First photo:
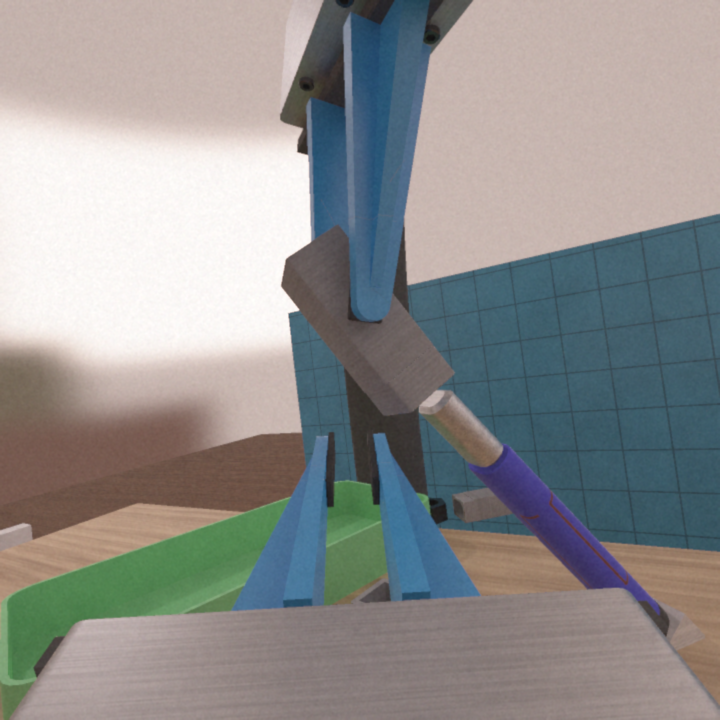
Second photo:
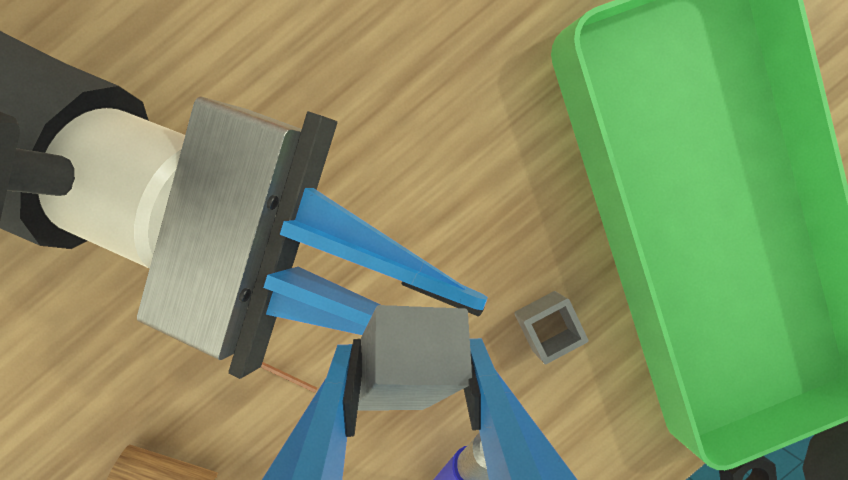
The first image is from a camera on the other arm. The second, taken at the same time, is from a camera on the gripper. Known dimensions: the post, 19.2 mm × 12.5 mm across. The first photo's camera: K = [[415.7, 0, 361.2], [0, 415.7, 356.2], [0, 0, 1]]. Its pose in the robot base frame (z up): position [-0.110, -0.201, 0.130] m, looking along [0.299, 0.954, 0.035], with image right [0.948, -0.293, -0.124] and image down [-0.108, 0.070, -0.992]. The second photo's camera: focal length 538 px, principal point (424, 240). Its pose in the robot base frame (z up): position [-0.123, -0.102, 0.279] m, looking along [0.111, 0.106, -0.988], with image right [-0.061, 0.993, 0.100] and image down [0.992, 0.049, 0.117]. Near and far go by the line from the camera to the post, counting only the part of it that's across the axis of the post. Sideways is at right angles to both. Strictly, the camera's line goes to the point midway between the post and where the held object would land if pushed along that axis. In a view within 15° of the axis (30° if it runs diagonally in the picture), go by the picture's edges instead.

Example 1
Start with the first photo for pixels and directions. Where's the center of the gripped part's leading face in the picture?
(417, 396)

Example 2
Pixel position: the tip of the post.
(431, 398)

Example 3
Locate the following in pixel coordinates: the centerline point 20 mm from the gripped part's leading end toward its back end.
(373, 340)

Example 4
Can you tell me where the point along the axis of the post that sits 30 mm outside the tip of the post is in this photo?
(378, 343)

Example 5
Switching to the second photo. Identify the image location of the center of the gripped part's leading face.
(387, 381)

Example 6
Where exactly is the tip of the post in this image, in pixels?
(502, 448)

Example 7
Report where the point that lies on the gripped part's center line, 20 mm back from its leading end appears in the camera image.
(399, 369)

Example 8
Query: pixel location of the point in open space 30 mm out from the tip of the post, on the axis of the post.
(528, 426)

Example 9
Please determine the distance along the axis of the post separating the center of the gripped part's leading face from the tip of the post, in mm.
18.6

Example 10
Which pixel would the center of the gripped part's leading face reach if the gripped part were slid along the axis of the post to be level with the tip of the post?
(383, 398)

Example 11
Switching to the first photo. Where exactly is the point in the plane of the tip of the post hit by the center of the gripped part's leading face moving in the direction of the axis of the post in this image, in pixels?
(460, 440)

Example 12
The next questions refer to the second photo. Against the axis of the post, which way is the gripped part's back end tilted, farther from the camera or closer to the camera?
Closer

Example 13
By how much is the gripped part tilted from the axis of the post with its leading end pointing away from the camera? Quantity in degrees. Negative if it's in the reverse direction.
3

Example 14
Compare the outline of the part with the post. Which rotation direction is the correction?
Clockwise

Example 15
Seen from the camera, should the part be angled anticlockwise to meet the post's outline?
No

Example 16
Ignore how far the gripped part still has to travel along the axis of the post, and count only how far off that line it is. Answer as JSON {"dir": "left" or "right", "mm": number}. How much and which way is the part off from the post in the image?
{"dir": "left", "mm": 41.2}

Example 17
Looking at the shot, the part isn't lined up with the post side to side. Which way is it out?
Left

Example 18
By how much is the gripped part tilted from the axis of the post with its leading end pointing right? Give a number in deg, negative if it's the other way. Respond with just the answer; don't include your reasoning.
-10

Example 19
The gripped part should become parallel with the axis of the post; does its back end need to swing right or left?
Left
